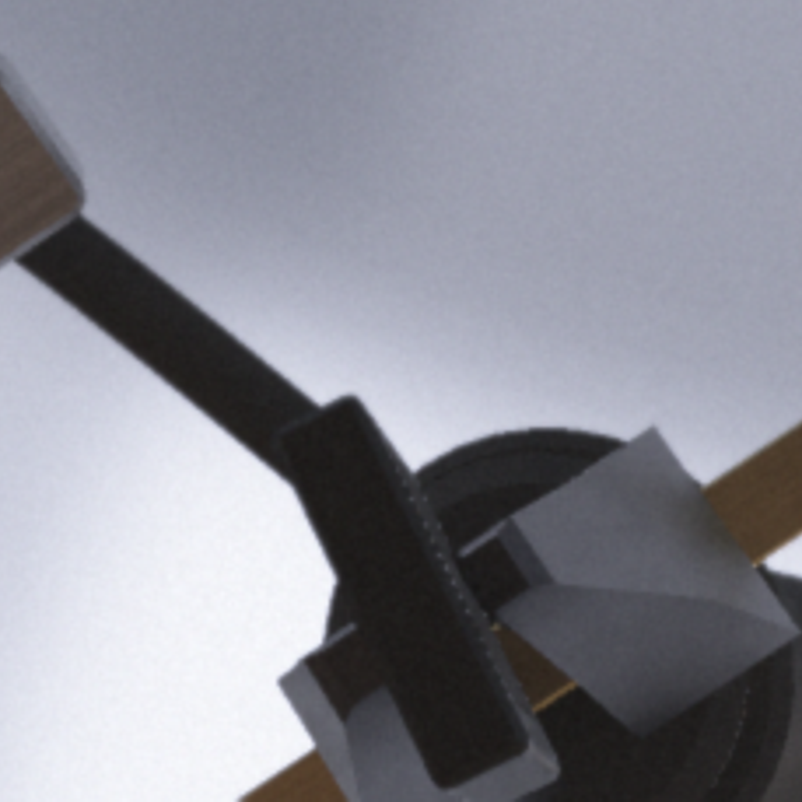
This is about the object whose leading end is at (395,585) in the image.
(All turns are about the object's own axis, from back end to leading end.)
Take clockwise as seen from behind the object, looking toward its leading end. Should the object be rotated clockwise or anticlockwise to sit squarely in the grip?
clockwise

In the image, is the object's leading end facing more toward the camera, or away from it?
toward

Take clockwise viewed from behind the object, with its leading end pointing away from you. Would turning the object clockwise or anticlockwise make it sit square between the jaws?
clockwise
